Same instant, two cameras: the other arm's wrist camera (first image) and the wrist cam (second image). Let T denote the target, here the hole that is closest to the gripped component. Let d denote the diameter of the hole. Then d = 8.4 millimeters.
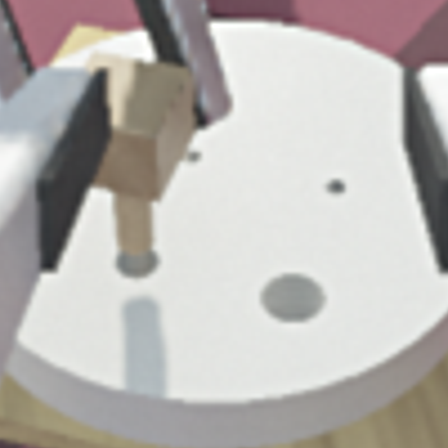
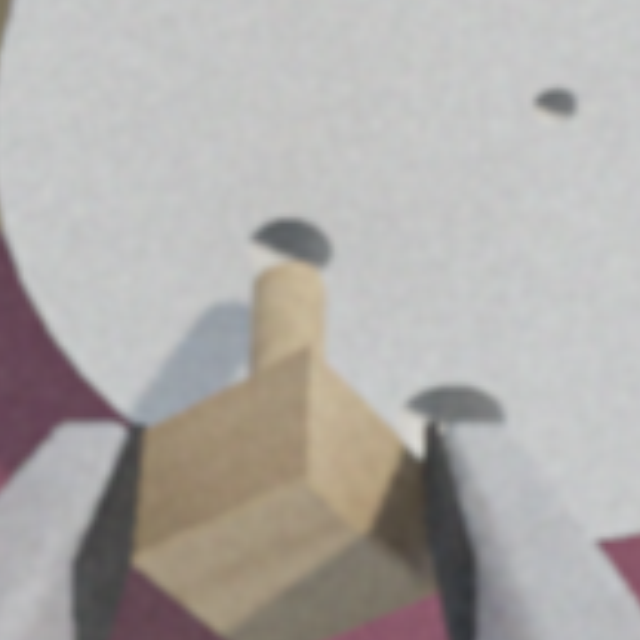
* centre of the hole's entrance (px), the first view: [137, 261]
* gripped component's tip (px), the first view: [135, 240]
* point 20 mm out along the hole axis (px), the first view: [130, 181]
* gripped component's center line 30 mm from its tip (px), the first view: [125, 112]
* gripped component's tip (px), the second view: [288, 290]
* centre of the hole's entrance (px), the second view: [289, 251]
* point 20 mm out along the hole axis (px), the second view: [286, 399]
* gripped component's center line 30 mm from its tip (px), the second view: [284, 536]
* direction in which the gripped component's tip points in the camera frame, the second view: [0.01, -0.73, 0.68]
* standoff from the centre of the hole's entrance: 6 mm
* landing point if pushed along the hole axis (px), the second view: [289, 251]
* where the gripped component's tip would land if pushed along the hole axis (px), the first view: [137, 261]
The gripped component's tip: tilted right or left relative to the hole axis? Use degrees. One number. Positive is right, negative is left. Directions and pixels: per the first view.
0
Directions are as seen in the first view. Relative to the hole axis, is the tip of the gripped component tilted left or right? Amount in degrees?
0°
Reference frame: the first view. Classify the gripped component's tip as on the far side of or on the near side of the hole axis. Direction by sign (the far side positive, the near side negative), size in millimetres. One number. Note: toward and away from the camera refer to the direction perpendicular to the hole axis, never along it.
0
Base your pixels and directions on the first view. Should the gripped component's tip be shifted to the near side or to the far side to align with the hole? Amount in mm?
0 mm
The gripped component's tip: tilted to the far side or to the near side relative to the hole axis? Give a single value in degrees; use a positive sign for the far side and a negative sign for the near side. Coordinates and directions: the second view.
0
